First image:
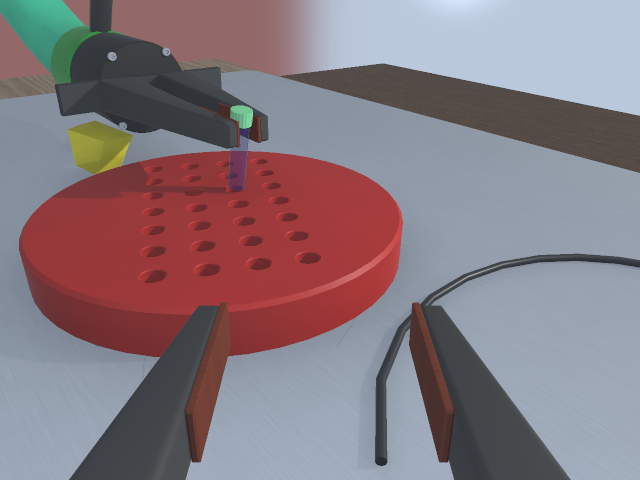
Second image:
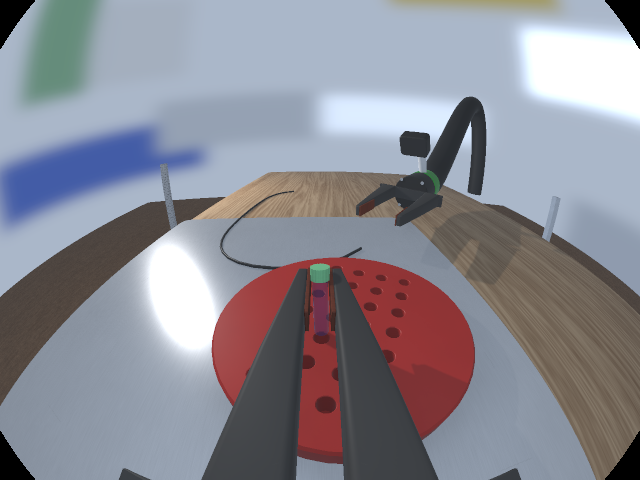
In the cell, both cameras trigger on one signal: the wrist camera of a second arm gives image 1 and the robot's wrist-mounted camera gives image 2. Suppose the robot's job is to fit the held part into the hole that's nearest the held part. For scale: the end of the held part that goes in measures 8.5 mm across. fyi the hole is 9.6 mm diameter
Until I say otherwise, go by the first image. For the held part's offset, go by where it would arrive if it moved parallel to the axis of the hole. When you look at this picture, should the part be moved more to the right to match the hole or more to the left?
left
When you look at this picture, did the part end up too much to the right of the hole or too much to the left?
right
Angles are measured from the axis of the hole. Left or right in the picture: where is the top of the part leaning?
Right
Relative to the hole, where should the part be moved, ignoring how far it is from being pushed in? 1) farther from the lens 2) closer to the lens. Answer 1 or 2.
1
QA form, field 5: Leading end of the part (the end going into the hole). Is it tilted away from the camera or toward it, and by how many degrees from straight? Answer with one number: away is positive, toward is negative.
9°
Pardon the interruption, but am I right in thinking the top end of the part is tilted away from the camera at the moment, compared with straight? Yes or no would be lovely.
No
